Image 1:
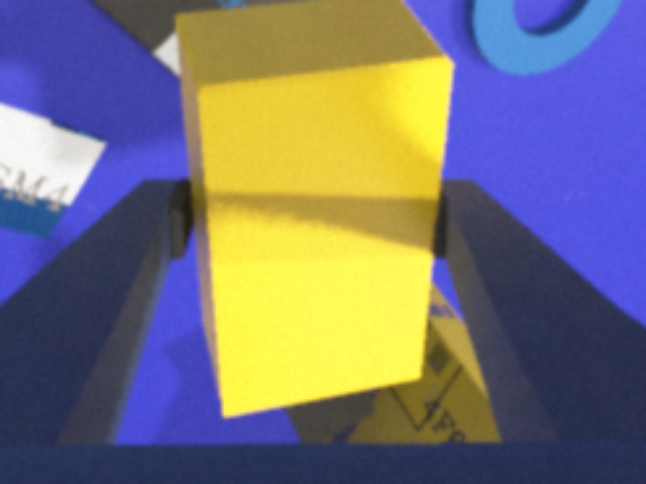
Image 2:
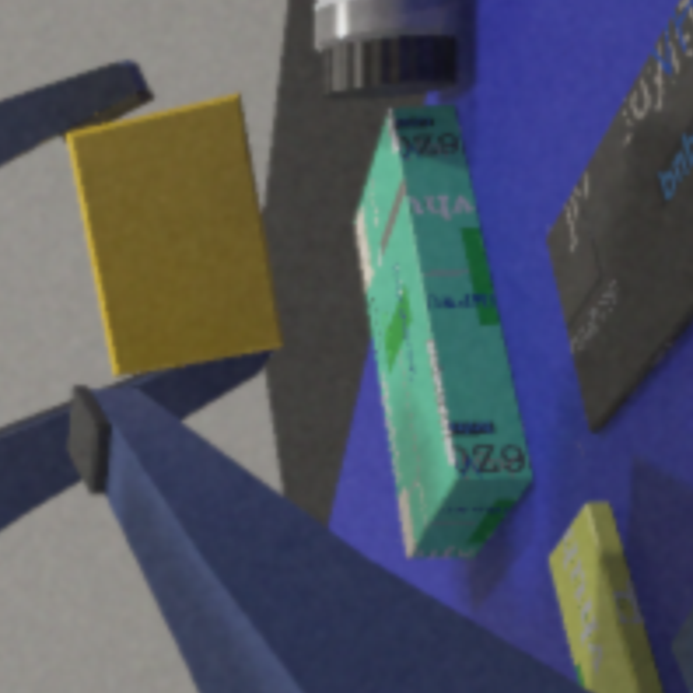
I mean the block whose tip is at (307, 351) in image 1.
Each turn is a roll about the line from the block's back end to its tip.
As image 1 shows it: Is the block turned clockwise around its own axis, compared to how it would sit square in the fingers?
No

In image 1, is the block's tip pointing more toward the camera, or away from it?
Away

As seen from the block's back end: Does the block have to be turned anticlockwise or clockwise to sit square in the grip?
Clockwise

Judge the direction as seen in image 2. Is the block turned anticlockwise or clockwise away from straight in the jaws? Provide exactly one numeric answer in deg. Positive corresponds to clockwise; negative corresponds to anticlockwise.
14
